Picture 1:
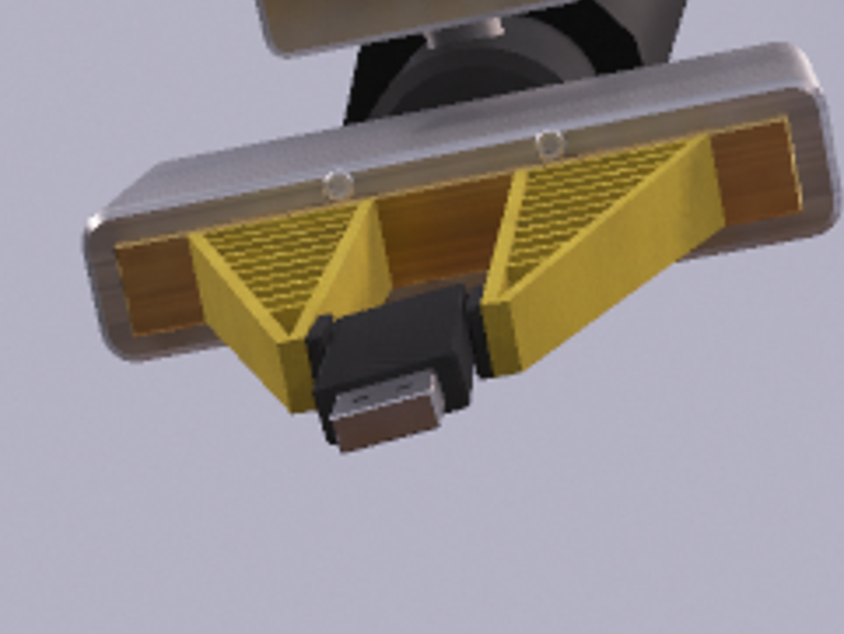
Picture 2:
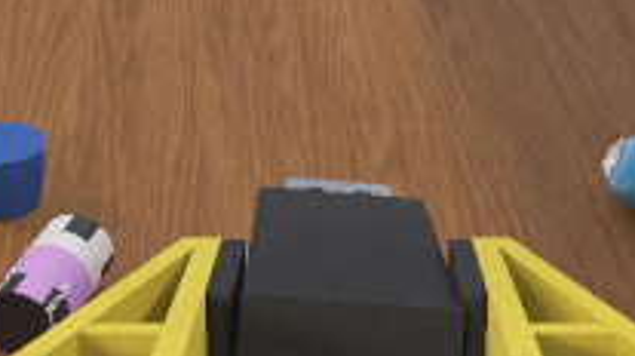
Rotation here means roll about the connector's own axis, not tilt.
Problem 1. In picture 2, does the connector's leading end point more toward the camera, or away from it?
away
